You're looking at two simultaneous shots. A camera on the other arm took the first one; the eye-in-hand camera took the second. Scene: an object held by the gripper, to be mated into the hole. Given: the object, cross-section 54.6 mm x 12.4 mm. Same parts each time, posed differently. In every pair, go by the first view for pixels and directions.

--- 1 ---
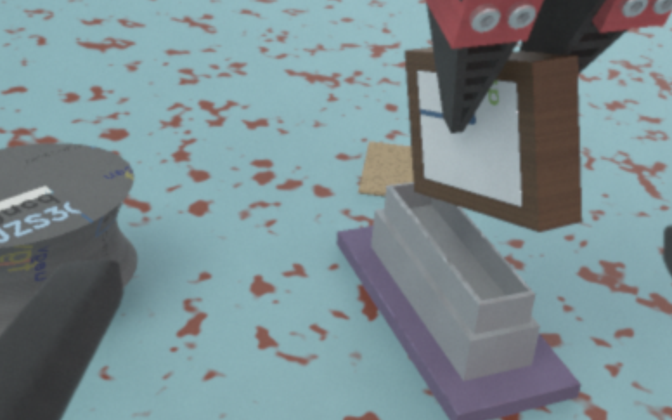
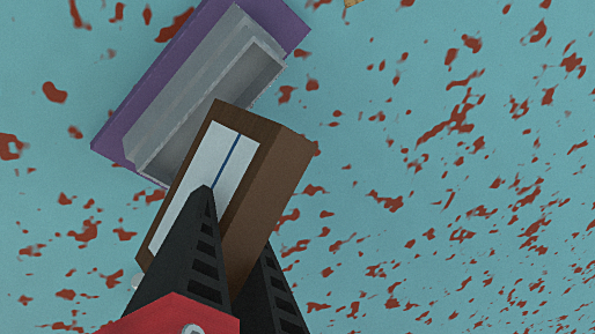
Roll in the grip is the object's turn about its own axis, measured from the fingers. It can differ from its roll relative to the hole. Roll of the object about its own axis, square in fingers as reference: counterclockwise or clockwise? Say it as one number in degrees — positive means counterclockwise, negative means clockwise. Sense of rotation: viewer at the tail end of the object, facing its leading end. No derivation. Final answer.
6
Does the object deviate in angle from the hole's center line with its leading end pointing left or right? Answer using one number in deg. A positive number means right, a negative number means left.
12
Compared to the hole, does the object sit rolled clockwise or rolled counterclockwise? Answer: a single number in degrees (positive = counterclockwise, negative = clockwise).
6
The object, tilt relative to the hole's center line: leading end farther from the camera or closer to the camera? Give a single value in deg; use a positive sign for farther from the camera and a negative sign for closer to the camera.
-16
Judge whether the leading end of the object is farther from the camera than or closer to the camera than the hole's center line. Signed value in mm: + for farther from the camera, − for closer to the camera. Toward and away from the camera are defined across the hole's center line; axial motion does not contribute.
-13.3
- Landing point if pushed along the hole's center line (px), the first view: (480, 267)
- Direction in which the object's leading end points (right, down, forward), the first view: [0.06, 0.97, 0.24]

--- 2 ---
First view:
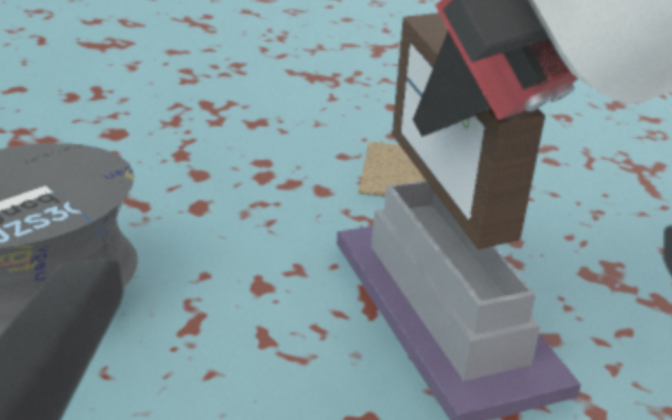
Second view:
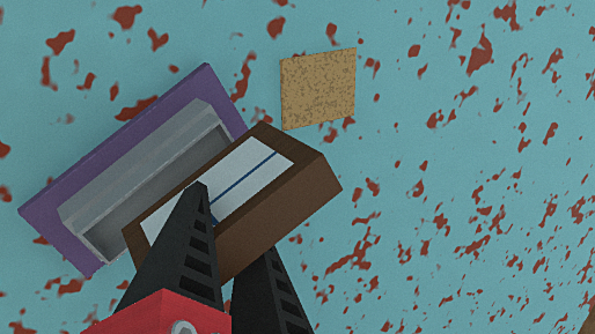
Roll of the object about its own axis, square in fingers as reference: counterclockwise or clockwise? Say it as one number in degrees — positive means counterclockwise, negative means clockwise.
-20
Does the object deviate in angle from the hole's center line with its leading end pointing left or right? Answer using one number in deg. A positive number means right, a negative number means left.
0
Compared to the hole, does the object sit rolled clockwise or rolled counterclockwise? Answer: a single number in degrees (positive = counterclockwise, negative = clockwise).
1
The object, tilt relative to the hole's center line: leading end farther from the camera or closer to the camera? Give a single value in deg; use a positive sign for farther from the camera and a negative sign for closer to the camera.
5
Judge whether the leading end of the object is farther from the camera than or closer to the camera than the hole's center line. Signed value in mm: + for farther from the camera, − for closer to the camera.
9.4
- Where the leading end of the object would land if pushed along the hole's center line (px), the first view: (447, 215)
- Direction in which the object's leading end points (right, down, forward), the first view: [-0.11, 0.80, 0.59]

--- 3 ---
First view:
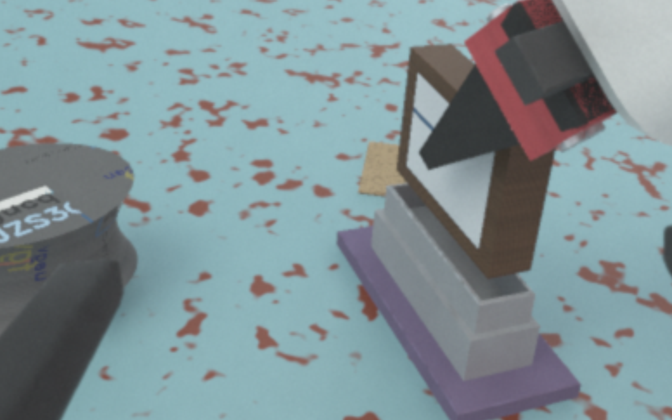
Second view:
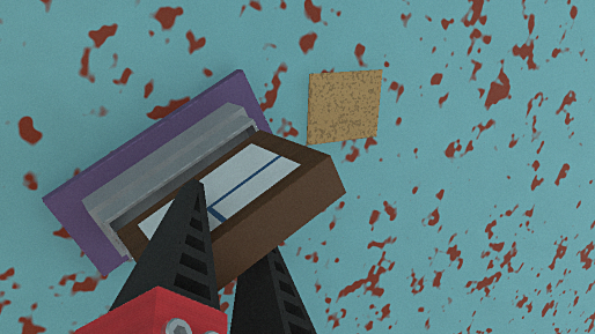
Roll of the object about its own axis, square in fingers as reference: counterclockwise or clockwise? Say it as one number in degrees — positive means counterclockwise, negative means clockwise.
-25
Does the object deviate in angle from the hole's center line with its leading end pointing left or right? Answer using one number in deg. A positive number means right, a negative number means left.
0
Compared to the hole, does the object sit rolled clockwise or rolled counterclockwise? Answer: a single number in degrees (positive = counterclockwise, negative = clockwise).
1
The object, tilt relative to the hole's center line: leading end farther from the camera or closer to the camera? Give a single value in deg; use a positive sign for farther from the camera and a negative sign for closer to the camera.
0
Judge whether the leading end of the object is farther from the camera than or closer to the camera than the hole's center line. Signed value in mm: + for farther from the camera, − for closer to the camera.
0.0
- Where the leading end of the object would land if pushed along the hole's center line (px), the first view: (456, 235)
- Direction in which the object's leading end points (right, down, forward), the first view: [-0.12, 0.85, 0.51]

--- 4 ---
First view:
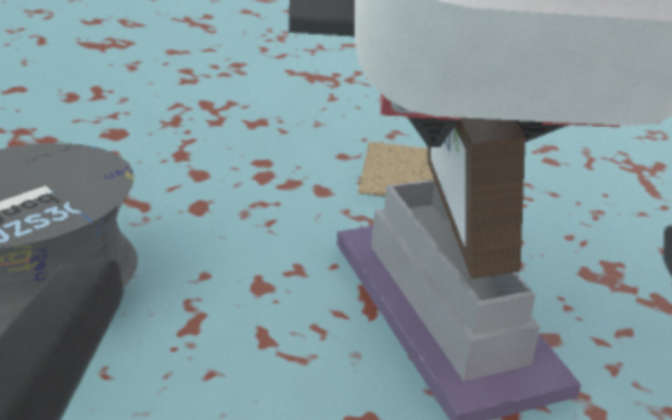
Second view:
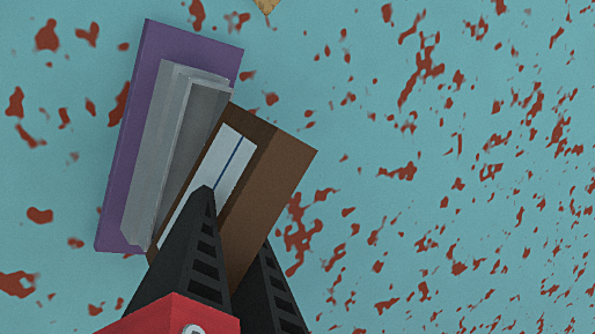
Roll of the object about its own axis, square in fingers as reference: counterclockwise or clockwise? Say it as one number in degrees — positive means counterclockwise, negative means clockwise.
6
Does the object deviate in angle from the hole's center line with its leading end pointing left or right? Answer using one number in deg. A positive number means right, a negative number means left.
7
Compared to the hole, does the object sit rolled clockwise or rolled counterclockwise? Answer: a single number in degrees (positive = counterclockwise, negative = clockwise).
-14
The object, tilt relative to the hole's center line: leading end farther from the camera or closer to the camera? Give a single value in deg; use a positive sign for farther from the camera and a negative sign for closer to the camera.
4
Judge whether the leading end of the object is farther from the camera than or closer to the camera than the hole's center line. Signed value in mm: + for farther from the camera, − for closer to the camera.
-0.4
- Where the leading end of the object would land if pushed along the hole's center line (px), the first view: (466, 237)
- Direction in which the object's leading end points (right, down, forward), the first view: [0.01, 0.83, 0.56]

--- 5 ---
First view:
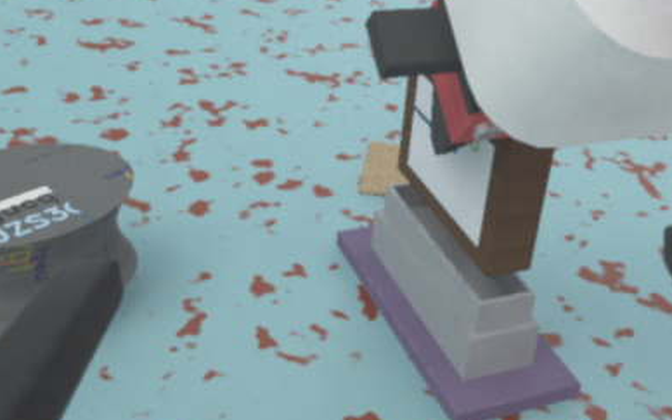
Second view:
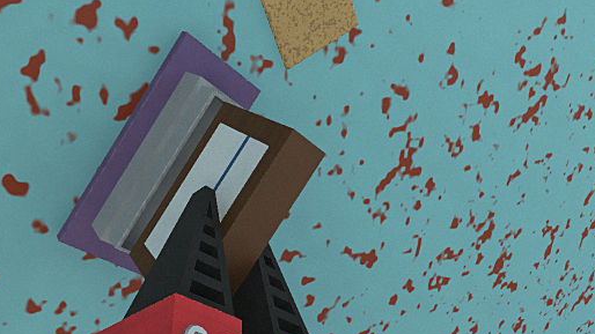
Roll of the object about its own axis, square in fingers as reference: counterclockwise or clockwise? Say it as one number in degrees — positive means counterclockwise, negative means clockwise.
0
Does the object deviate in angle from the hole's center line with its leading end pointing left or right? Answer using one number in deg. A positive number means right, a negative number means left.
0
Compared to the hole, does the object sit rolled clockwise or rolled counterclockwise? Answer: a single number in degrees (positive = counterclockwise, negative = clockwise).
0
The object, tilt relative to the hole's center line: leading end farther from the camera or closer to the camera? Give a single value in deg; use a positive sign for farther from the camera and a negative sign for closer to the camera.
0
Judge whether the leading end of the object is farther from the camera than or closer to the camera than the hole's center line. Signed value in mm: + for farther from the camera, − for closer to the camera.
0.0
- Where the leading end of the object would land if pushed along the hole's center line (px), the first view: (456, 235)
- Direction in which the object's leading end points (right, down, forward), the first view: [-0.12, 0.85, 0.51]
